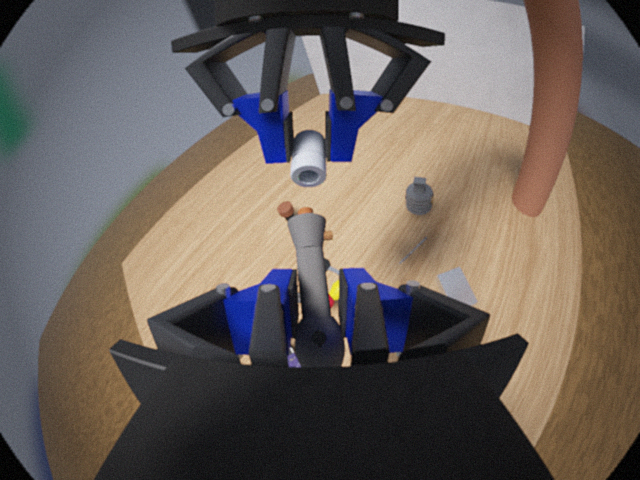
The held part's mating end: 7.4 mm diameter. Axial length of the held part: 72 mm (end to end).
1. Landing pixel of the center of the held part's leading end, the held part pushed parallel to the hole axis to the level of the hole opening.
[305, 203]
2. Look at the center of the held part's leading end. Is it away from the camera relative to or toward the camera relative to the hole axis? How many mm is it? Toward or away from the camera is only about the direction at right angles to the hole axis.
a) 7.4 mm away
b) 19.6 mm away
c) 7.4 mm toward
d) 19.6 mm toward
b
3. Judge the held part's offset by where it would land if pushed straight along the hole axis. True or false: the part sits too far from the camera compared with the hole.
True
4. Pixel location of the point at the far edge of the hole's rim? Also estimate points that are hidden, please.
[308, 183]
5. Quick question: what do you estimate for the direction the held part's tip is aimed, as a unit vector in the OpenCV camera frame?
[-0.11, -0.91, 0.39]
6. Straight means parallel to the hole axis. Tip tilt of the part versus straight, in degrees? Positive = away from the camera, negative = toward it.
-1.7°
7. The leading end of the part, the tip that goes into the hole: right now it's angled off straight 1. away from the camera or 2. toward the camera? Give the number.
2
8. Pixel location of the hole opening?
[308, 177]
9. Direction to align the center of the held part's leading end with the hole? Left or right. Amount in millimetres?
Right, 1.1 mm
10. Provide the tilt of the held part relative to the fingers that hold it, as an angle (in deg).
53.3°
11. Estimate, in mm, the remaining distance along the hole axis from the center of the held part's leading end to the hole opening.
4.1 mm
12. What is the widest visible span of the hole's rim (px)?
20 px
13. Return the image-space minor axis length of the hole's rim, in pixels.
13 px
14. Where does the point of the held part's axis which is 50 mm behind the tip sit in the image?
[316, 319]
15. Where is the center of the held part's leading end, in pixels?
[305, 210]
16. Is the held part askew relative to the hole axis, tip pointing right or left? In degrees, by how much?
Left, 5.5°
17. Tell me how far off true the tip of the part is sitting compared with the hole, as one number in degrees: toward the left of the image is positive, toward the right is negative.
5.5°
